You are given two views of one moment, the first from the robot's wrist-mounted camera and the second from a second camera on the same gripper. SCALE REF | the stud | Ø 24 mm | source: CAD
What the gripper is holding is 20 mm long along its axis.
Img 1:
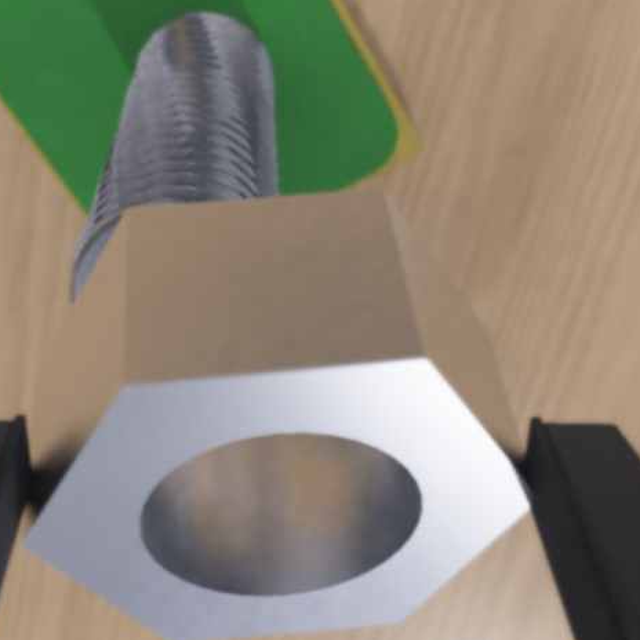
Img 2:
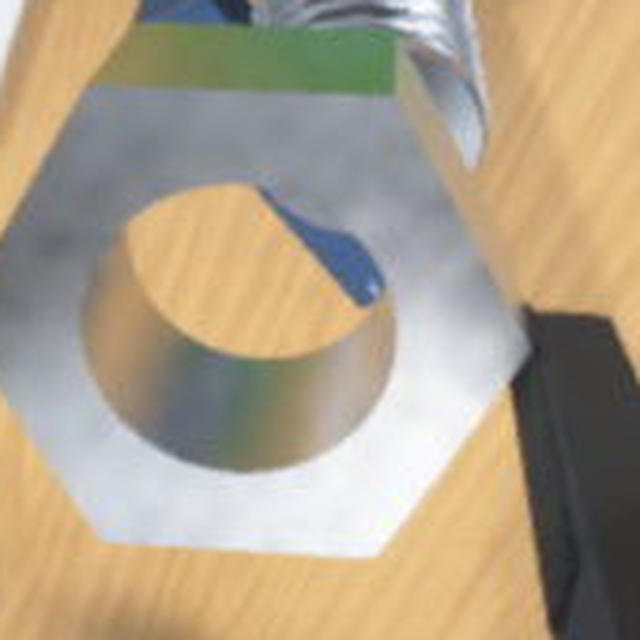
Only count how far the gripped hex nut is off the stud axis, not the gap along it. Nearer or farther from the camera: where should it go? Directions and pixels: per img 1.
farther
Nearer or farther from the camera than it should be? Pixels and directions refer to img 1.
nearer
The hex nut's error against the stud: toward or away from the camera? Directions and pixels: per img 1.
Toward
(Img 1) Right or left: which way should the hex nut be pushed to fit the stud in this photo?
It should be pushed to the left.
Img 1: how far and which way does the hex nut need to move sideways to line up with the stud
9.6 mm left
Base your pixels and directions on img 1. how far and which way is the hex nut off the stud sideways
9.6 mm right
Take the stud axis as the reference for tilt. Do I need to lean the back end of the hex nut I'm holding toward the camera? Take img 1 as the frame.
Yes.
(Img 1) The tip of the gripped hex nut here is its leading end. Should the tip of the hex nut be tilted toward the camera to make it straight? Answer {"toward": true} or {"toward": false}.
{"toward": false}
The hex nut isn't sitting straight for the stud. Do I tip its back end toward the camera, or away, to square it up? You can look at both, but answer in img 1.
Toward
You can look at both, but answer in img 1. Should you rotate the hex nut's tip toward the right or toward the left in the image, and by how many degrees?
Toward the right, 5°
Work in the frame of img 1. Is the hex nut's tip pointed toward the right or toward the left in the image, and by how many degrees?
Toward the left, 5°
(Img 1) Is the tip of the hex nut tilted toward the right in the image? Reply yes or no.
no
